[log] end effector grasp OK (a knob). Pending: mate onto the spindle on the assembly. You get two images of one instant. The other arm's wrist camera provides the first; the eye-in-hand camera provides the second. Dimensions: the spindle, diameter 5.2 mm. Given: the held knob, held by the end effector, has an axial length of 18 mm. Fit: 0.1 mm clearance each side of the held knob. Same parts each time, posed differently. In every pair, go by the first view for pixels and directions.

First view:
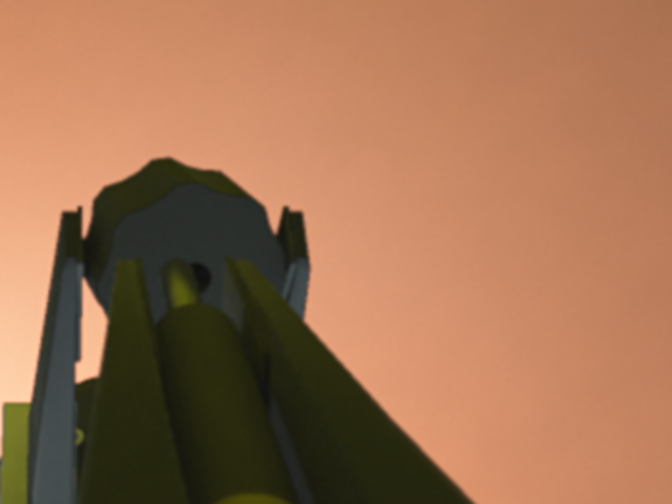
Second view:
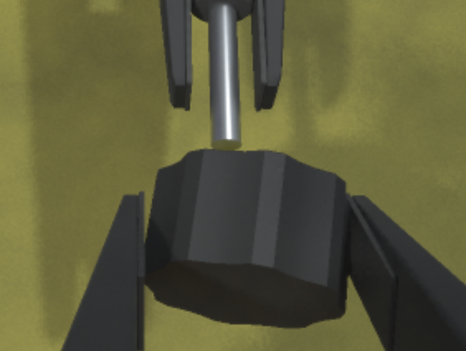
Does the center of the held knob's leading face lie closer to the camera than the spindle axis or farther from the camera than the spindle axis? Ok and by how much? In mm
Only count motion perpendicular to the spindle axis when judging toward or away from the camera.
farther, 5 mm
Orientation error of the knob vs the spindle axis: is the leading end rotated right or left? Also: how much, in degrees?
right, 9 degrees
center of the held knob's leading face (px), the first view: x=194, y=279
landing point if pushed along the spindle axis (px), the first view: x=201, y=300

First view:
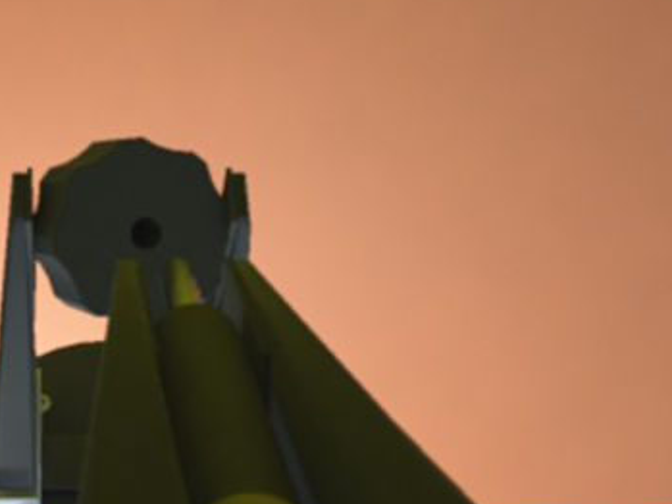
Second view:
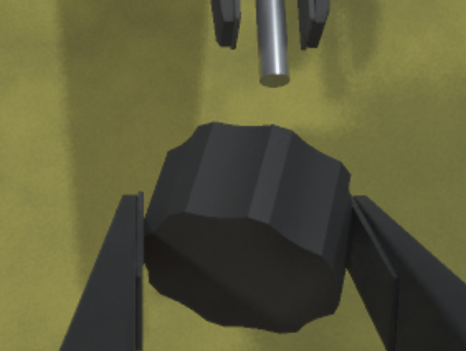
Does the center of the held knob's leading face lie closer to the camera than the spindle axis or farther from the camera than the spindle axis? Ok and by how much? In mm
closer, 1 mm
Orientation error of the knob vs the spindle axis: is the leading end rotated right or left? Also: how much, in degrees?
right, 19 degrees
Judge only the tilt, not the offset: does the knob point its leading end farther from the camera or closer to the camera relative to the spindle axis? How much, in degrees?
closer, 11 degrees
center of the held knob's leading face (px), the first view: x=146, y=233
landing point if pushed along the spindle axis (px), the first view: x=154, y=271

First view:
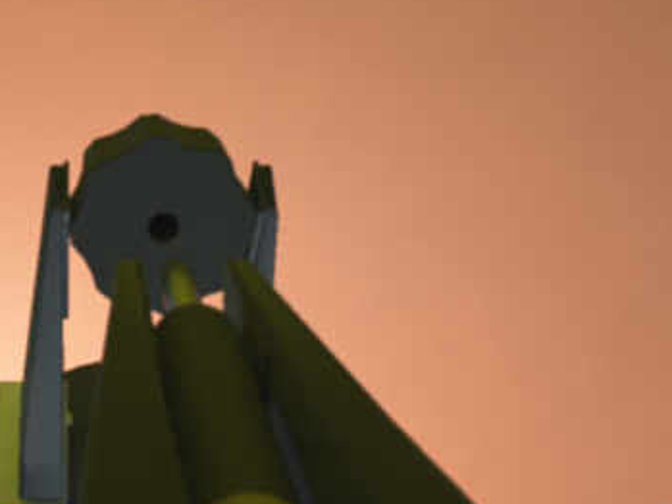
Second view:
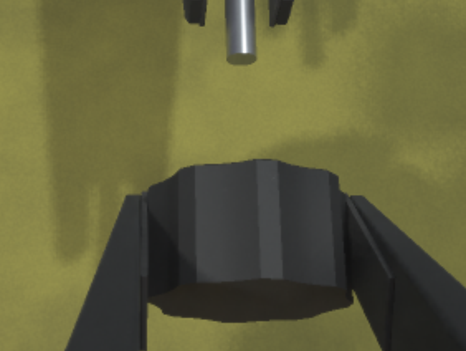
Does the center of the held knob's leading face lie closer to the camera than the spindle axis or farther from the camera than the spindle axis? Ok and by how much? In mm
0 mm
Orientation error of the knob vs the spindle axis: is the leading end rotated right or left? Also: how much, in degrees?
0 degrees
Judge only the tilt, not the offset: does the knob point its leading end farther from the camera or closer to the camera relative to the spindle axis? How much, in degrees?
0 degrees
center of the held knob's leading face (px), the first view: x=163, y=227
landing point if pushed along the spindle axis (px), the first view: x=175, y=274
